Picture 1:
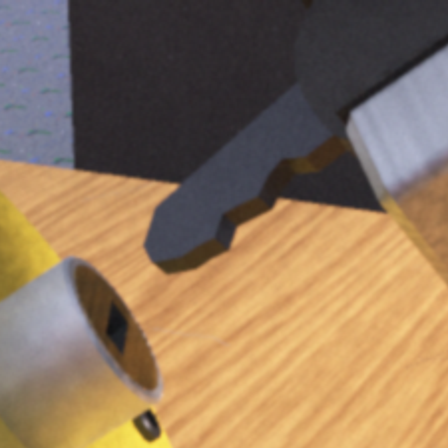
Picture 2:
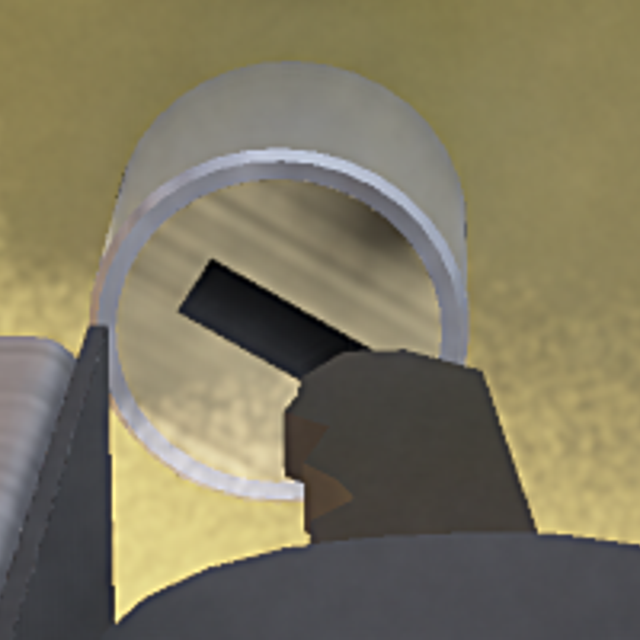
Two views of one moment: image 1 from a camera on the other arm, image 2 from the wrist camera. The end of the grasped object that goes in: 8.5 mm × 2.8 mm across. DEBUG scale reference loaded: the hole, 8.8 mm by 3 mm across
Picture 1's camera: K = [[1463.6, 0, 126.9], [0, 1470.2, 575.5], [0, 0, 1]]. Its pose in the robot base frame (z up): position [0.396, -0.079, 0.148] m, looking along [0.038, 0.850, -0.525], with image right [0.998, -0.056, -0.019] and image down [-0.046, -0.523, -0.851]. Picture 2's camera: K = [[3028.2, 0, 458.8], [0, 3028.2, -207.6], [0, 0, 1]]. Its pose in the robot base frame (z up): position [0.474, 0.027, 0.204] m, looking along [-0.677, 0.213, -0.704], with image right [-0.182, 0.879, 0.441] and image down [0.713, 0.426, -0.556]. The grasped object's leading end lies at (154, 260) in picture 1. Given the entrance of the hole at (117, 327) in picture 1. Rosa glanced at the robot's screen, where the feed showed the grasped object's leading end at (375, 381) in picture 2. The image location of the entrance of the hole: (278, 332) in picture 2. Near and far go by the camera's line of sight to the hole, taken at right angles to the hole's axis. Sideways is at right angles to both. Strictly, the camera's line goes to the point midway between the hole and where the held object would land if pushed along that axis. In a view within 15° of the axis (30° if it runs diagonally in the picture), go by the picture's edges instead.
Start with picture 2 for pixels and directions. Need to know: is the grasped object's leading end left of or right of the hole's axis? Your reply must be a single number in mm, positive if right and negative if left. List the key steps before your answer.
Leading end at (375, 381), hole at (278, 332)
Gap along the axis ≈ 6.3 mm
Pushed straight in, it lands at (377, 322)
Its miss has a component of 97.7 px right
Scale that way ≈ 22.43 px/mm
Offset = 97.7 / 22.43 = 4.4 mm
Answer: +4.4
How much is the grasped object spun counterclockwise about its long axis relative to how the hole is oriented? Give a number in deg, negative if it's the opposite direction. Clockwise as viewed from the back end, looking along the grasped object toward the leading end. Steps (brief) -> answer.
Across its leading end, its midline runs from (345, 383) to (405, 380)
Matched to the hole, that would run from (349, 367) to (400, 395)
So it's rolled about 32° counterclockwise
Answer: +32
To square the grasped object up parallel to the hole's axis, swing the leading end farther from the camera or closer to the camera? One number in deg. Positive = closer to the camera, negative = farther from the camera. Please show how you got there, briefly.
Leading end at (375, 381)
20 mm back along its center line: (421, 573)
If it were straight, that would be at (366, 614)
The difference has a component of 42.1 px closer to the camera
At about 25.25 px/mm, that's 42.1 / 25.25 = 1.7 mm
Its back end leans asin(1.7 / 20) = 5° that way, so its leading end points farther from the camera
Answer: +5
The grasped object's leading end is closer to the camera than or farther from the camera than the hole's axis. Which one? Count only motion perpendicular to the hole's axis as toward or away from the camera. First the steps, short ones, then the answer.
Picture 2: leading end at (375, 381), hole at (278, 332)
Picture 1: leading end at (154, 260), hole at (117, 327)
Let g be the gap along the axis, d the offset away from picture 2's camera, and s the offset to the right in picture 2
s ≈ 4.4 mm
In picture 2 it looks 1.6 mm out along the axis: 0.4 g + 0.92 d - 0.04 s = 1.6
In picture 1 it looks 6.7 mm out along the axis: 0.96 g + 0.19 d + 0.2 s = 6.7
Solving: g = 6.2 mm, d = -0.8 mm
Answer: closer
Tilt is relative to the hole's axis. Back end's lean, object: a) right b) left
a
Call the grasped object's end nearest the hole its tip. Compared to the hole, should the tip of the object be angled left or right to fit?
Right.
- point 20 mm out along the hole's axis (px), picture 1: (287, 218)
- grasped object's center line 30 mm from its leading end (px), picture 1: (397, 52)
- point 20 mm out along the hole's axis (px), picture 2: (253, 543)
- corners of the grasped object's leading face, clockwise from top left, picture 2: (344, 351), (404, 349), (405, 411), (345, 414)
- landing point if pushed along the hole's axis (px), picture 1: (104, 293)
